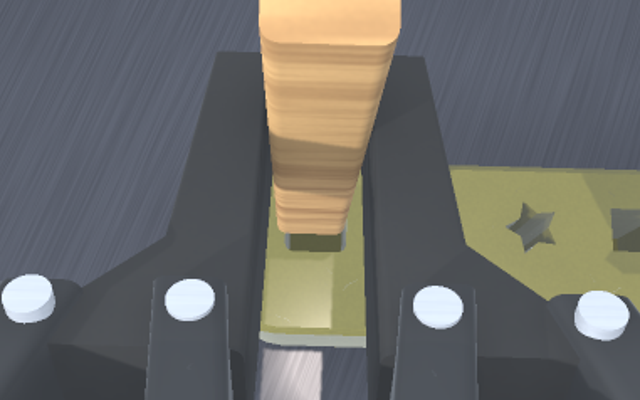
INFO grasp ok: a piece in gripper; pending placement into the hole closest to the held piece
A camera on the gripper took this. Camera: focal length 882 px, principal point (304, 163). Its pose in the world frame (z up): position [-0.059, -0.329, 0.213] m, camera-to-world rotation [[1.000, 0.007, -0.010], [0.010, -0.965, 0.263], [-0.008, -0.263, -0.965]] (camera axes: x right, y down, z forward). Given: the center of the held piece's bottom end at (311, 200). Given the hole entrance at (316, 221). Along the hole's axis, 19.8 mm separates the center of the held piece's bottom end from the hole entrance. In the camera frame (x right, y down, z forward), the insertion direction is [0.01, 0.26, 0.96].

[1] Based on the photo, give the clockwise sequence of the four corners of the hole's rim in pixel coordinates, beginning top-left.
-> (286, 191), (347, 192), (346, 252), (284, 250)

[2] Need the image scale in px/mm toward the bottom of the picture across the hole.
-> 4.7

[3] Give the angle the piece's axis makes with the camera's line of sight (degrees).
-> 12.9

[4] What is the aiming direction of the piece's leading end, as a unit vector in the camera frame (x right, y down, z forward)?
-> [-0.01, 0.26, 0.96]

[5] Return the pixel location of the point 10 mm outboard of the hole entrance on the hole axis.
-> (316, 211)

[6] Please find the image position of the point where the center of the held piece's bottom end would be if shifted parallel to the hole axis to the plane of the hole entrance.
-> (311, 222)

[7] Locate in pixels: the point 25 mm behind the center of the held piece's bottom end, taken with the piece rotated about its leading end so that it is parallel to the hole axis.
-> (311, 165)

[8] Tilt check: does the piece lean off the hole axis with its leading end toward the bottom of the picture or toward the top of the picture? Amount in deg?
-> 0.0 deg

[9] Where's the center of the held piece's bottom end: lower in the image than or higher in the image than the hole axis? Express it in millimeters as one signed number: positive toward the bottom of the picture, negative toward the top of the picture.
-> 0.1

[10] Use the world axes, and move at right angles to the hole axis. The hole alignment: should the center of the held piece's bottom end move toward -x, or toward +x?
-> +x

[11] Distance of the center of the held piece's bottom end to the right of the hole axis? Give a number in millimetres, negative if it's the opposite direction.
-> -0.9

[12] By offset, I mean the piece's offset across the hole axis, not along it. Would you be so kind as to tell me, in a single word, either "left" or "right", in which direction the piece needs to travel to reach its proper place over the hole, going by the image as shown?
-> right

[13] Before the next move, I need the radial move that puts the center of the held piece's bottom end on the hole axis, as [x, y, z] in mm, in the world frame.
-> [0.9, 0.1, 0.0]

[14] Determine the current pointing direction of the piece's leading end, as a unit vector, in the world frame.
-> [-0.02, 0.00, -1.00]

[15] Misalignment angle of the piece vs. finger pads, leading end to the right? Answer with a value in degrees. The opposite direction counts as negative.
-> -1.1

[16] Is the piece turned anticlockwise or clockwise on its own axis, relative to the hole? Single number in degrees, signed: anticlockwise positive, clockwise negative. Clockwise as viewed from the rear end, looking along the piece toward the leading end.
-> 0.0

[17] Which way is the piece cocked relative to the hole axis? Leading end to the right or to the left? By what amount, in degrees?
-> 1.1 deg left

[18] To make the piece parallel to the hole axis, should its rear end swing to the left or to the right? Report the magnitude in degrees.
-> 1.1 deg left

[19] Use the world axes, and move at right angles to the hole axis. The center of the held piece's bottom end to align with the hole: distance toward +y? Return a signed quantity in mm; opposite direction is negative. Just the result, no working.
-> 0.1
